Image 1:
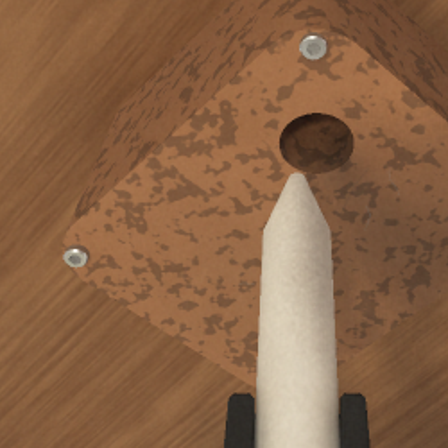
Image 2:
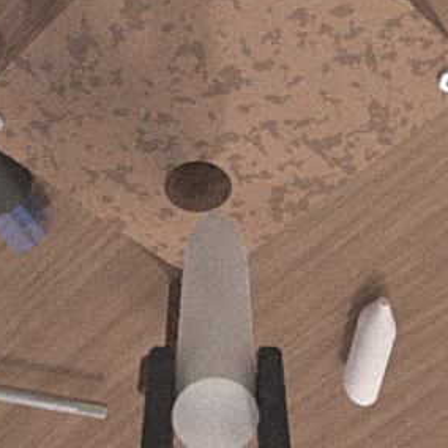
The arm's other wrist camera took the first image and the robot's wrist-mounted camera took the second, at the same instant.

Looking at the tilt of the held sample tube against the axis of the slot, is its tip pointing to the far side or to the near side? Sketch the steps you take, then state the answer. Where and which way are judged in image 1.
If it were straight, the held sample tube would be seen about 44° from end-on
It's seen about 58° from end-on
Its back end leans 58 - 44 = 14° to the far side, so its tip points to the near side
So: Near side
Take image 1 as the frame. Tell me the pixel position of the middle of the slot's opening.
[316, 143]
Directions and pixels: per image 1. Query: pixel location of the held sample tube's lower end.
[296, 177]
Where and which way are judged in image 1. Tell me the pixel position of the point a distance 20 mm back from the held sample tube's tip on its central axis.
[296, 296]
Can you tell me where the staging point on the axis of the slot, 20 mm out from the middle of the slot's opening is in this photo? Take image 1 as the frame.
[320, 229]
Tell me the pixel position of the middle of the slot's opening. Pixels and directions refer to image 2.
[197, 187]
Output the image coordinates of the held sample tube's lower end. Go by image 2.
[215, 215]
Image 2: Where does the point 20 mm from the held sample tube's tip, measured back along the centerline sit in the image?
[215, 293]
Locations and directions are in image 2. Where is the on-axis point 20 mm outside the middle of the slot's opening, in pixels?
[194, 278]
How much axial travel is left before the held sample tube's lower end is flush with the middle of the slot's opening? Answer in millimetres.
7.6 mm
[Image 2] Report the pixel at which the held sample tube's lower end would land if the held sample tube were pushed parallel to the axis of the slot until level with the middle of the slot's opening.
[215, 183]
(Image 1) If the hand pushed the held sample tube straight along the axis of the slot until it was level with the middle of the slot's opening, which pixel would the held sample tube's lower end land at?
[296, 148]
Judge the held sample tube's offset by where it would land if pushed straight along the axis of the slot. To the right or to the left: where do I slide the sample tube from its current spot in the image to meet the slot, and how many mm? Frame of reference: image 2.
To the left, 3.8 mm
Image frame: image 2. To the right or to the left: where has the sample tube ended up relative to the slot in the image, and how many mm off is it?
To the right, 3.8 mm
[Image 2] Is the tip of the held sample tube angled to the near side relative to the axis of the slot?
No
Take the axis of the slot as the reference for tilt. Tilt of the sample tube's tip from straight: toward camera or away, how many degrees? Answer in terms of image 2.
Away, 15°
